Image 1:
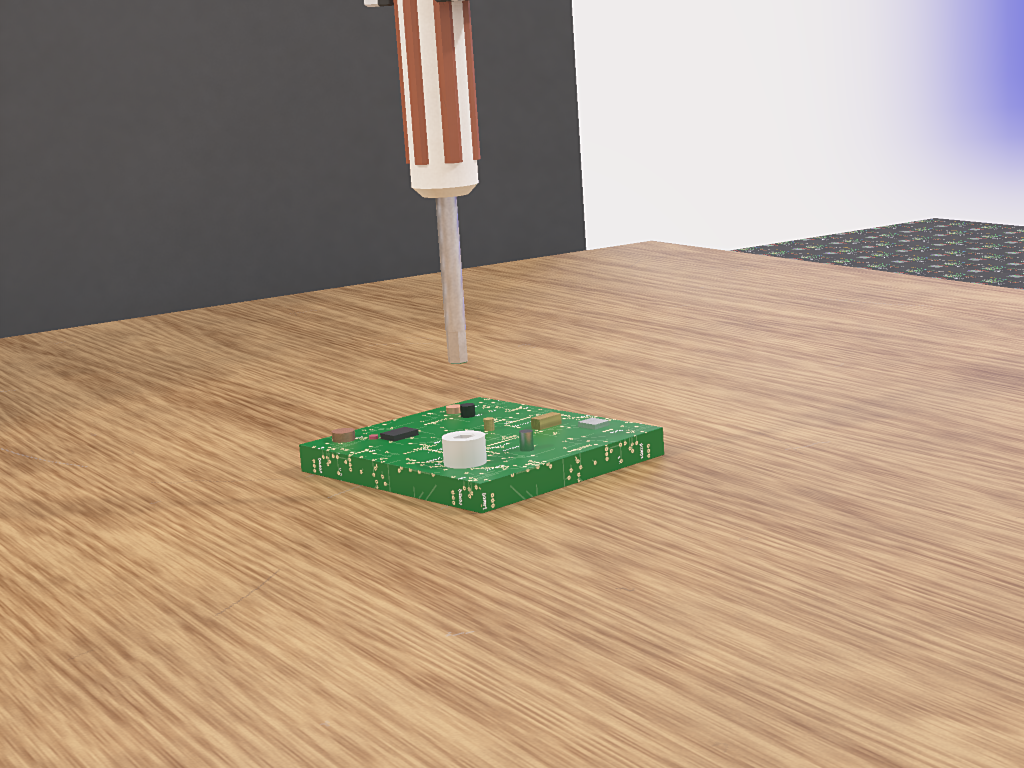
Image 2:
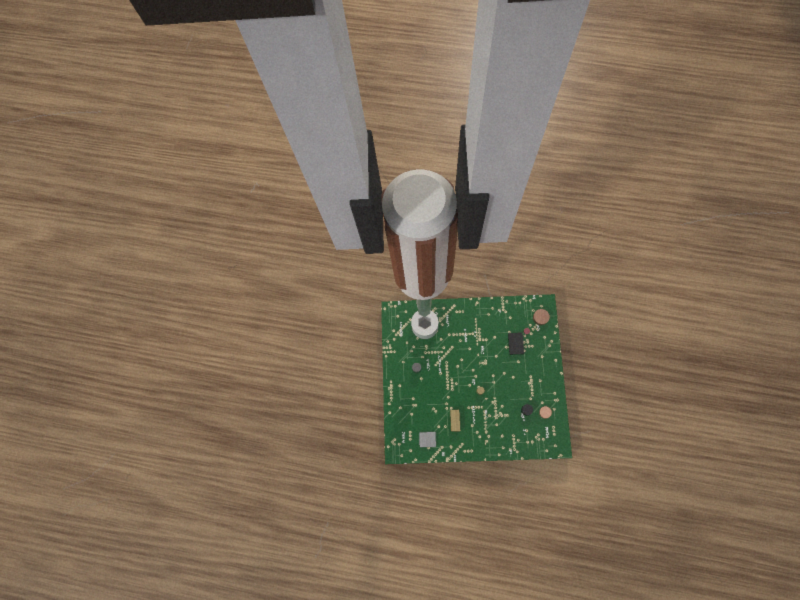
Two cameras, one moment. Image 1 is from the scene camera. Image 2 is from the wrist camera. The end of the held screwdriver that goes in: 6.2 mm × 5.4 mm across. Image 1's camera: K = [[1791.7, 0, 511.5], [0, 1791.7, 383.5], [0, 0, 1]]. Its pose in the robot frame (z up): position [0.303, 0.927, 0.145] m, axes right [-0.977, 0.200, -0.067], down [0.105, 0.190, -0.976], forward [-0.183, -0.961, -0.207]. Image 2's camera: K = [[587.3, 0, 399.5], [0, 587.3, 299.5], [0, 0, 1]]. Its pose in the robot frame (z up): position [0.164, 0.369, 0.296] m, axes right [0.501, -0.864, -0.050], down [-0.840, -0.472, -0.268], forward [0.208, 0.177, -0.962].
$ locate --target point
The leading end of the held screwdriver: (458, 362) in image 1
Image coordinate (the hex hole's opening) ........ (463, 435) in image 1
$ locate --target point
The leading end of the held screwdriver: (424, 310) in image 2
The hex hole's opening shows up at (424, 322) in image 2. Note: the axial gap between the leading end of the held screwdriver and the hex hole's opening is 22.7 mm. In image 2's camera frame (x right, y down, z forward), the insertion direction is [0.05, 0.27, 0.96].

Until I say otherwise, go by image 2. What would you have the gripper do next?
It's lined up and straight, so slide it straight in.
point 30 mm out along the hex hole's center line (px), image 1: (456, 338)
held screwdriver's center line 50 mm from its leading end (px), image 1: (445, 196)
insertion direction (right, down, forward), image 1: [0.07, 0.98, 0.21]
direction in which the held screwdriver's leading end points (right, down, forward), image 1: [0.07, 0.98, 0.21]
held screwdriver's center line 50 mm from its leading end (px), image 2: (422, 276)
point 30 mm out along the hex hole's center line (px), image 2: (424, 306)
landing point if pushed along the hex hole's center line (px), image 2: (424, 322)
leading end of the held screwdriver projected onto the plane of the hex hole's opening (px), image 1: (463, 435)
